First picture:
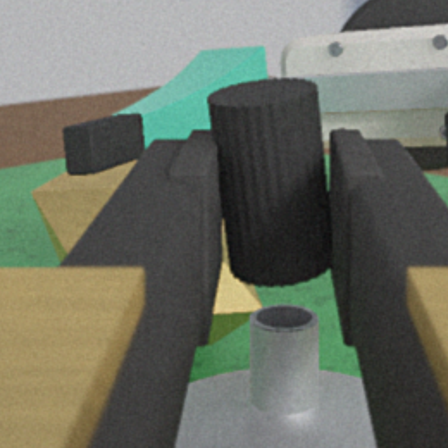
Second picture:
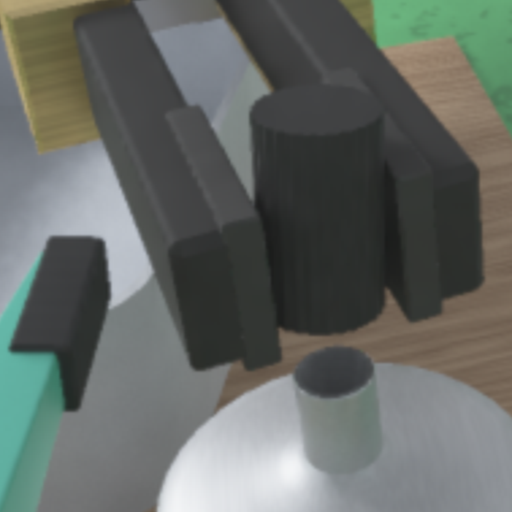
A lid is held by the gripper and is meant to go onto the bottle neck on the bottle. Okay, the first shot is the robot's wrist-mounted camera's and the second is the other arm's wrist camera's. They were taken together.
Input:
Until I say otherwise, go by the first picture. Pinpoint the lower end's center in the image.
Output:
[282, 262]

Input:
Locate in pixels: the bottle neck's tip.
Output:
[284, 316]

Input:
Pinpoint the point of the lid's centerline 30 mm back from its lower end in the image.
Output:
[262, 98]

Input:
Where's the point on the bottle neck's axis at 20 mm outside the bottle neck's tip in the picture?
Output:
[284, 208]

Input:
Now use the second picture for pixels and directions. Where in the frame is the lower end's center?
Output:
[323, 303]

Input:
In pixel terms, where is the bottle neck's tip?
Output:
[334, 371]

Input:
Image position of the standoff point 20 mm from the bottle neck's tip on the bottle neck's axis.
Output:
[320, 265]

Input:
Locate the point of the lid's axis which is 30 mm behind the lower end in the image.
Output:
[317, 116]

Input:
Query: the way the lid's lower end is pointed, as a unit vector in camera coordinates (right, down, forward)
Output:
[0.00, 0.91, 0.42]

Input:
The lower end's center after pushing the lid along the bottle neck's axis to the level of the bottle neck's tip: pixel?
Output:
[330, 359]

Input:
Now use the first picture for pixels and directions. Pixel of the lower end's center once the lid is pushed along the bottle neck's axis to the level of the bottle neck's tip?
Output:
[282, 323]

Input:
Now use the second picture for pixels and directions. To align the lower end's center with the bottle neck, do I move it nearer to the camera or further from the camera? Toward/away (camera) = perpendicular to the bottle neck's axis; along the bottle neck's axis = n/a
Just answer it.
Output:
Nearer

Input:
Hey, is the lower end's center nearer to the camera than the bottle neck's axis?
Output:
No

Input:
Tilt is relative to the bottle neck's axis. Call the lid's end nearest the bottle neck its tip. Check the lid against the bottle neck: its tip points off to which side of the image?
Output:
Left

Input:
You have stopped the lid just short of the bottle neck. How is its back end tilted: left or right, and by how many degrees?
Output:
Right, 5°

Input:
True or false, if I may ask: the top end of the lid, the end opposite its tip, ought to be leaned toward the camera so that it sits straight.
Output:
True

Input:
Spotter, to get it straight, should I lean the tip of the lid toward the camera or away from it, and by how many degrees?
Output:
Away from the camera, 7°

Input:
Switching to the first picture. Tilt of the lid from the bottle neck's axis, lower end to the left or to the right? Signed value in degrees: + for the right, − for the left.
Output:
6

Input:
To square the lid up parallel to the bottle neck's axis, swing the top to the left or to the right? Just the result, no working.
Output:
Right
